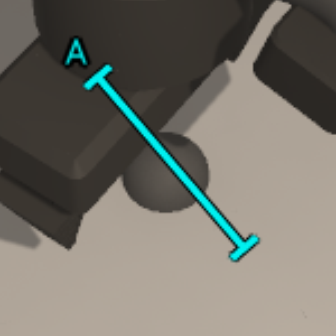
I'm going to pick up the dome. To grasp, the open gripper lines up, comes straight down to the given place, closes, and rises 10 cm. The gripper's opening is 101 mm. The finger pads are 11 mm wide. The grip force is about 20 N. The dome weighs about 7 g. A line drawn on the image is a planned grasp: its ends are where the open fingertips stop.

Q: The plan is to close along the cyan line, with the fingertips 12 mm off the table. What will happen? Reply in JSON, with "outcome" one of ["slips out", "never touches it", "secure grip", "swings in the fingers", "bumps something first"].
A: {"outcome": "slips out"}
